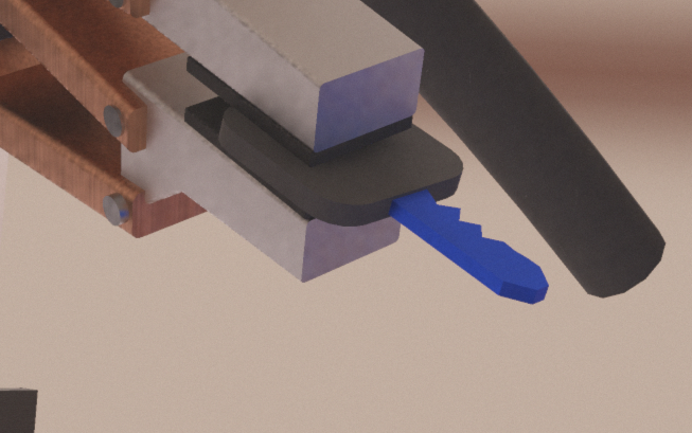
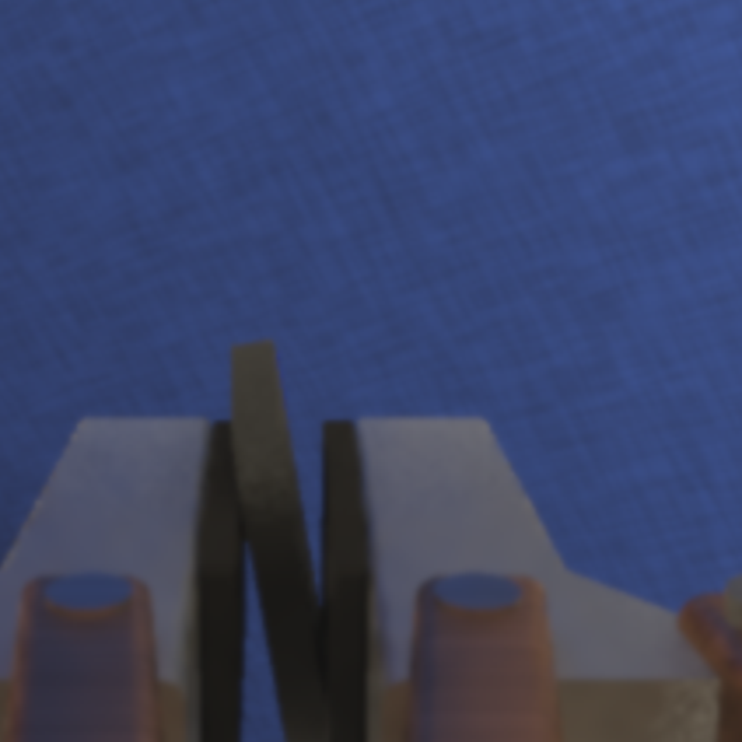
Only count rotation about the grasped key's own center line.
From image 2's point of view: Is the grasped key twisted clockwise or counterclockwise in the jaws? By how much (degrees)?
Counterclockwise, 9 deg
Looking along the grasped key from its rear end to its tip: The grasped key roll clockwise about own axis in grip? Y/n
No
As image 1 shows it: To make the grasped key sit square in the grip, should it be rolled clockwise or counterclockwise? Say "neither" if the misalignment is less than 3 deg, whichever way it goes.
Counterclockwise
